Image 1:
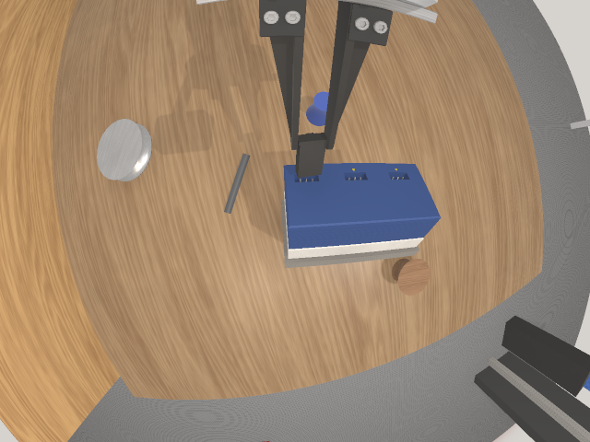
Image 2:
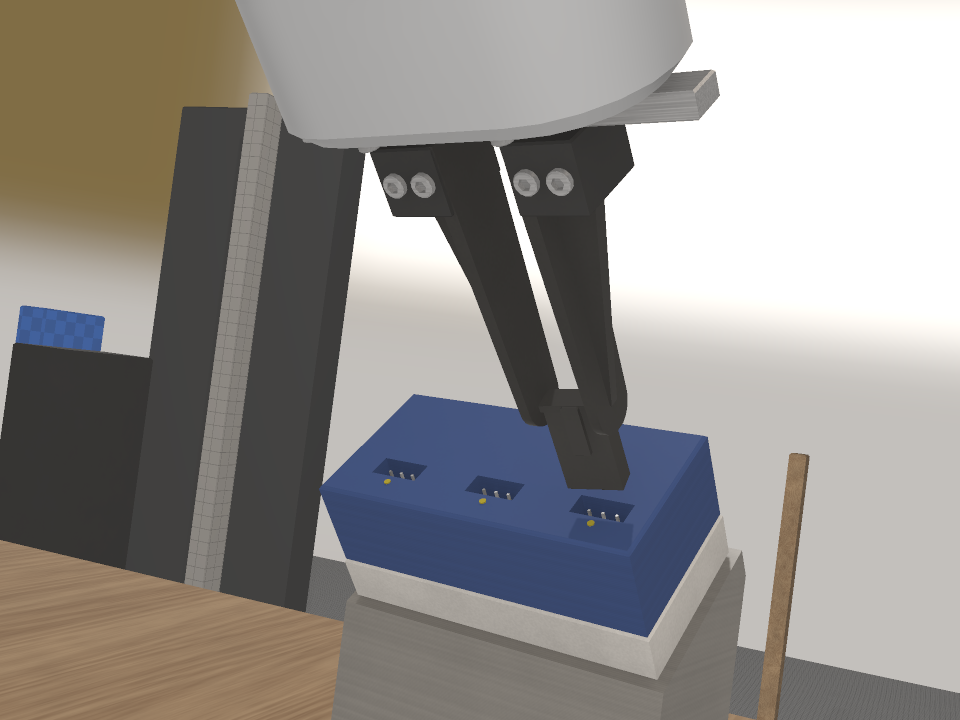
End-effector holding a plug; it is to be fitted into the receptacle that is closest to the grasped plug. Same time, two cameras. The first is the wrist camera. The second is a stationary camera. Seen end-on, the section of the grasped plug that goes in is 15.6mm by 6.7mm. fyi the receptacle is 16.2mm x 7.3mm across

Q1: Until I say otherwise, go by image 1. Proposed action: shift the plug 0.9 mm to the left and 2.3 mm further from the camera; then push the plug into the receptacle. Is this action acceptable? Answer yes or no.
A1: No. Tilt the plug's tail end 3° nearer to the camera, pivoting on its leading end. Roll it 10° clockwise, as seen from its tail end. Then make that move, and slide it straight in.
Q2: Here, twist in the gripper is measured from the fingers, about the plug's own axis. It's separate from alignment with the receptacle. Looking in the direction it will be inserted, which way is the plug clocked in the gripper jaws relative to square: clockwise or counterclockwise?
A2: Counterclockwise
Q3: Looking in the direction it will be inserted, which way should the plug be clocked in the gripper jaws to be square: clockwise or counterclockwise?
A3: Clockwise
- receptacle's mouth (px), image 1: [306, 177]
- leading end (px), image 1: [308, 173]
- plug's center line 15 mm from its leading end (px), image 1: [310, 155]
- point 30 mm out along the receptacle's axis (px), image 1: [309, 143]
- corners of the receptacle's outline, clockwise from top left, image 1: [294, 174], [317, 173], [319, 181], [294, 182]
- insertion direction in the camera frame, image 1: [-0.01, 0.53, 0.85]
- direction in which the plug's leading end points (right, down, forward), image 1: [-0.04, 0.58, 0.82]
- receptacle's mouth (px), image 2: [601, 508]
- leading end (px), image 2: [599, 481]
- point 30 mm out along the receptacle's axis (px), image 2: [580, 416]
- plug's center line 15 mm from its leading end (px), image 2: [586, 437]
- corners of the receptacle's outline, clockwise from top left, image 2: [581, 494], [635, 505], [623, 522], [568, 511]
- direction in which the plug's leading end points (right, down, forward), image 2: [0.28, 0.81, 0.51]
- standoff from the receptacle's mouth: 7.0 mm
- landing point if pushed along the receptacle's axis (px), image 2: [603, 502]
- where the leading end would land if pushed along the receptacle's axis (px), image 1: [307, 180]
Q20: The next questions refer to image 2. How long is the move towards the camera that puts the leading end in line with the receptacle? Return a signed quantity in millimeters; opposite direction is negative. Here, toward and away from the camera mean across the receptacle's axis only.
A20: 2.3
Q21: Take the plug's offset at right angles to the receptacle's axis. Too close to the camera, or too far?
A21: Too far.
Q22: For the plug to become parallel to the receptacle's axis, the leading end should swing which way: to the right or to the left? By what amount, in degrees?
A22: 3° left
